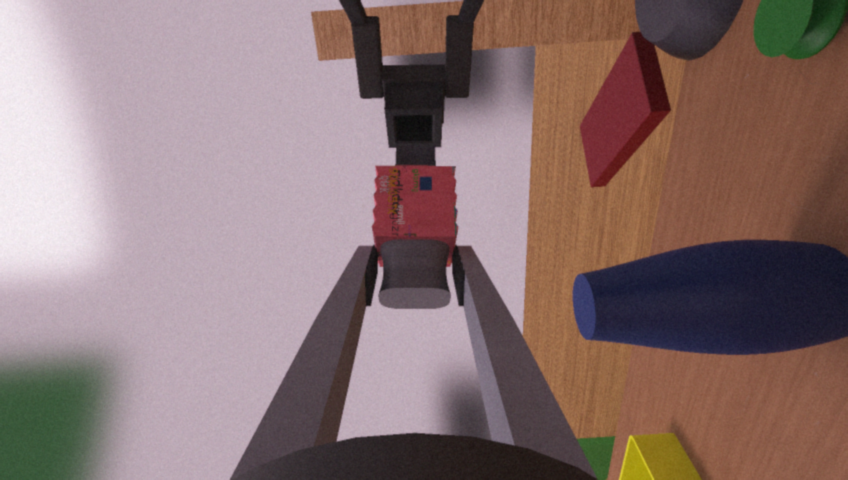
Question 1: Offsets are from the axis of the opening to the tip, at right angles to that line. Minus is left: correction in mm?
-0.7 mm
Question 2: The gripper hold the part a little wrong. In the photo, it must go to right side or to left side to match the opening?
Left side
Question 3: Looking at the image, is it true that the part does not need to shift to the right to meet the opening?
Yes
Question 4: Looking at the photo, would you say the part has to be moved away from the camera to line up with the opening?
Yes
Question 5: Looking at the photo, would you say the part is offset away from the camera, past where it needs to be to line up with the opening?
No
